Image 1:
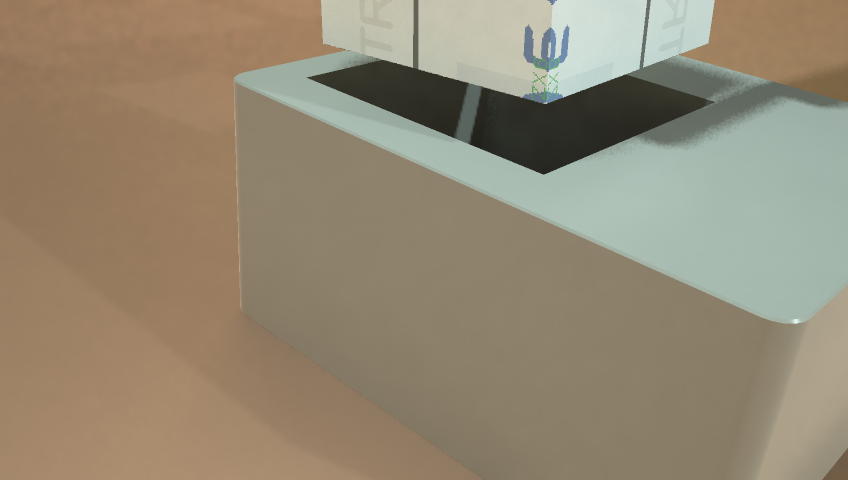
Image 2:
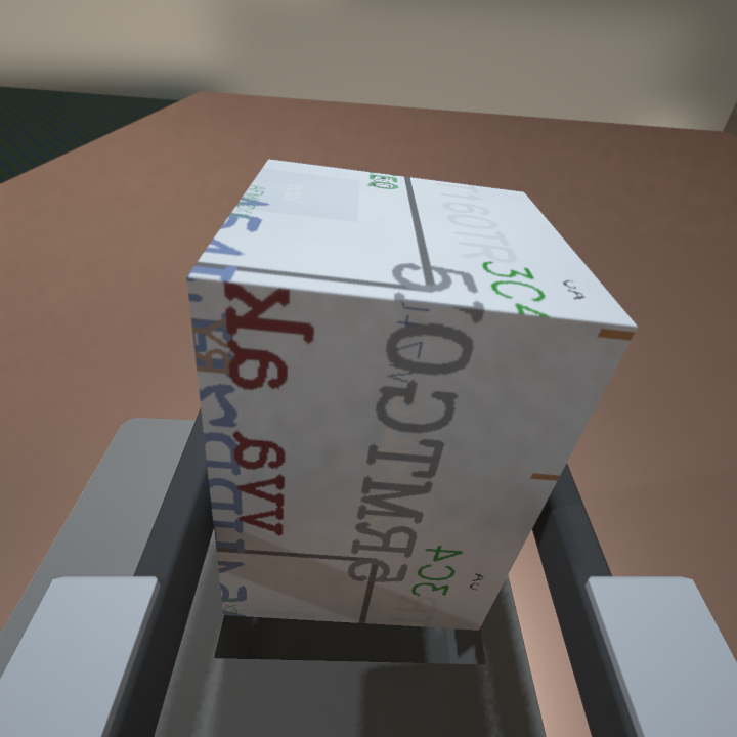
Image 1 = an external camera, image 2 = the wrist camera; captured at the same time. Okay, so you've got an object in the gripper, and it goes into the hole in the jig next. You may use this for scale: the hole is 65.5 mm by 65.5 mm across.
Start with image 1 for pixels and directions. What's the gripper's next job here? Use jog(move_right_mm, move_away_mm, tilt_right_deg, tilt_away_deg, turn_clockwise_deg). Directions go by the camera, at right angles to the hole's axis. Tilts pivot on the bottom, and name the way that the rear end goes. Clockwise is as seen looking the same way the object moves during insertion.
jog(0.5, 0.7, 4, -1, 0)
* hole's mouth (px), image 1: (513, 89)
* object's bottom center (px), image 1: (516, 43)
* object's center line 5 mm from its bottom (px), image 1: (518, 20)
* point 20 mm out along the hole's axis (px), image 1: (524, 0)
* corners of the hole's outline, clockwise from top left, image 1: (306, 77), (493, 34), (715, 102), (543, 174)
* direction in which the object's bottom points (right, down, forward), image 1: [-0.01, 0.90, 0.44]
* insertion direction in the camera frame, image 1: [-0.07, 0.88, 0.46]
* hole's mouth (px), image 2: (355, 539)
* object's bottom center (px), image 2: (356, 514)
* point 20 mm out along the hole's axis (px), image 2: (357, 496)
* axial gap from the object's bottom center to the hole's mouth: 10.7 mm
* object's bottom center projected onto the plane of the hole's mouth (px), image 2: (355, 536)
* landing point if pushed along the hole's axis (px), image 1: (511, 90)
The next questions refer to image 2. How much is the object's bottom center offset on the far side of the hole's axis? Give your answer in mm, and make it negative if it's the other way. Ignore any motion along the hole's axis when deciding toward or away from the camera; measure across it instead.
0.8
